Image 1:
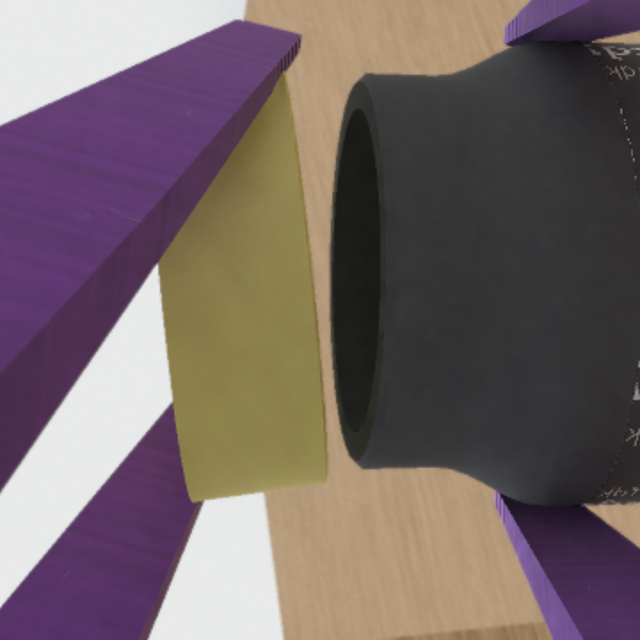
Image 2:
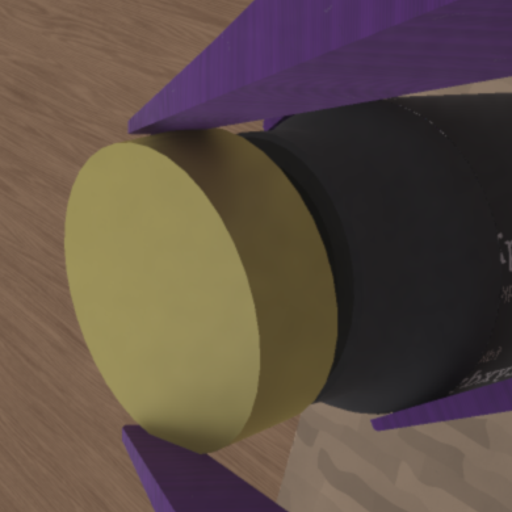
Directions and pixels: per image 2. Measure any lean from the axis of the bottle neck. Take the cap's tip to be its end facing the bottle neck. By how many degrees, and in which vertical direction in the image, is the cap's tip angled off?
8° up

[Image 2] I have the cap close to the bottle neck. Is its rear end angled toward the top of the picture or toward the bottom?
Bottom

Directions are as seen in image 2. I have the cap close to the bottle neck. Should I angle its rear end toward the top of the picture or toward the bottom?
Top
